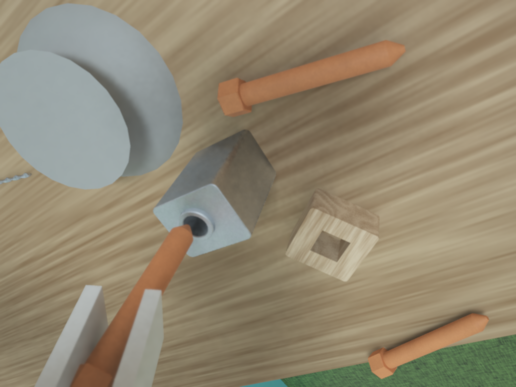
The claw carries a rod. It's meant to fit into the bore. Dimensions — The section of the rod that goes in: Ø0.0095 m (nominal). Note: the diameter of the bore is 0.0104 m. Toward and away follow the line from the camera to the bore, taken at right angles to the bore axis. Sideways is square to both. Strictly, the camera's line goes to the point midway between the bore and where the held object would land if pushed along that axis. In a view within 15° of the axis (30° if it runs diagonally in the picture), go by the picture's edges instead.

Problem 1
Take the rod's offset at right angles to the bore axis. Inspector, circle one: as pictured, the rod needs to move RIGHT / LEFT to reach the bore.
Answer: Right
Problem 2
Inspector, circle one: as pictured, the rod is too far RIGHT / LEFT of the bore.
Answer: Left
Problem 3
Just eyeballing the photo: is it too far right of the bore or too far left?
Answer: It's too far left.
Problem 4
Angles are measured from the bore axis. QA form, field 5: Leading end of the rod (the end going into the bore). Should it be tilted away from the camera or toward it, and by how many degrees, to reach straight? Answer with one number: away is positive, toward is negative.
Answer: 3°
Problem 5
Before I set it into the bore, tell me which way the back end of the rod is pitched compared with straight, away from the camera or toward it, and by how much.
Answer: Away from the camera by 3°
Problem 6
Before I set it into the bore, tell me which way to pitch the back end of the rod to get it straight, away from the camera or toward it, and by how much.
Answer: Toward the camera by 3°
